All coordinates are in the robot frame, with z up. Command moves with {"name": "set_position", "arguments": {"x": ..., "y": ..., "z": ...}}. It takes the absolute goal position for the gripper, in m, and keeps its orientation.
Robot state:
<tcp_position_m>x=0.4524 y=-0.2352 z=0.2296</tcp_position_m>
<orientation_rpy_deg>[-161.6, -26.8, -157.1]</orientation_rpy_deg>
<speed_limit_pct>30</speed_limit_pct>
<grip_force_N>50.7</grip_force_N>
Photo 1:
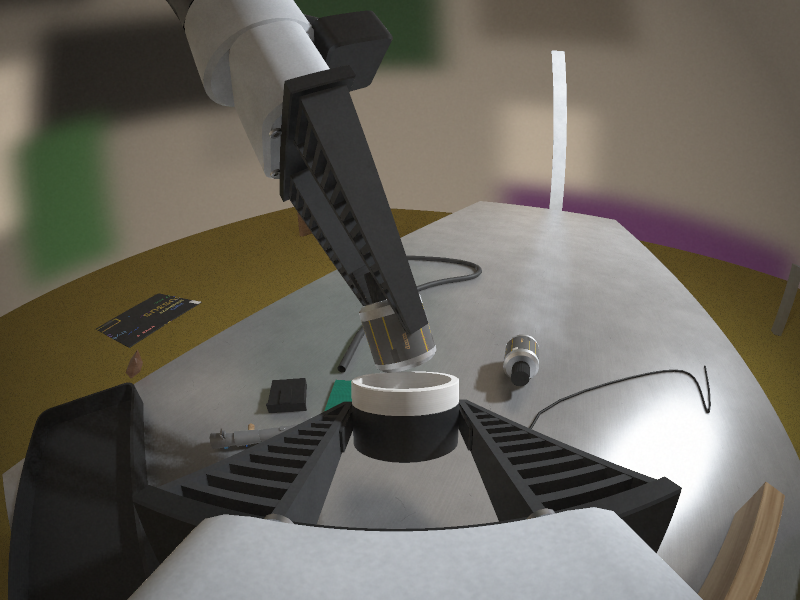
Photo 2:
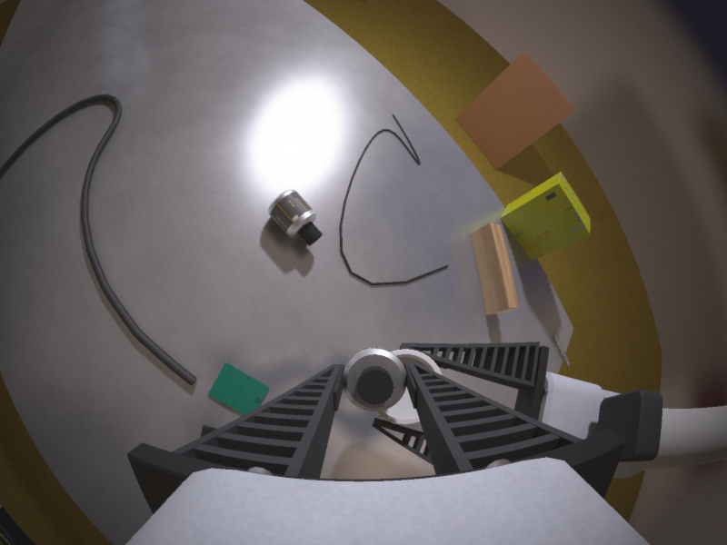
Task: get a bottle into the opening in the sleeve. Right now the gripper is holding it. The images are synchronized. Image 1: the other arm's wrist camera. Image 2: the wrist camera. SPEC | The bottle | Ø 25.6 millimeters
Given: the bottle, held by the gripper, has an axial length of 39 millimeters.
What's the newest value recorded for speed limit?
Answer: 30%
